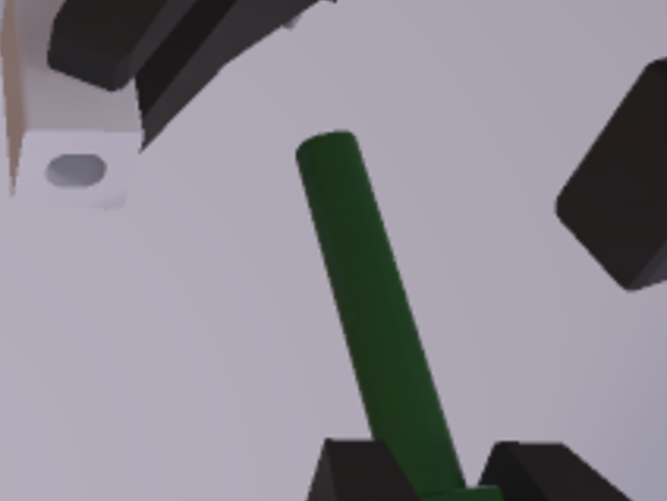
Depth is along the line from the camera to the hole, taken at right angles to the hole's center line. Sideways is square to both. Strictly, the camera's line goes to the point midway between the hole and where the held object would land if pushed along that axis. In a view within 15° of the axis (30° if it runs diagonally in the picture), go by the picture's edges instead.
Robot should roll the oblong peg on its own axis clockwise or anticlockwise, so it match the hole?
clockwise

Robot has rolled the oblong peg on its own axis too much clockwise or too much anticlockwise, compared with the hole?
anticlockwise

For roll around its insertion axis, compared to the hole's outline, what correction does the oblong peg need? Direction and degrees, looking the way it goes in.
Clockwise 17°

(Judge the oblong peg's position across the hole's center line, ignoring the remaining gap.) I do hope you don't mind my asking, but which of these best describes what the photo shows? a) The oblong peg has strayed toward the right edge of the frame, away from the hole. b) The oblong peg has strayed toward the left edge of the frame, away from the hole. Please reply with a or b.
a

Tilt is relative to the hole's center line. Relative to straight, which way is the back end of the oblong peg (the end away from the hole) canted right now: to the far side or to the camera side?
Camera side
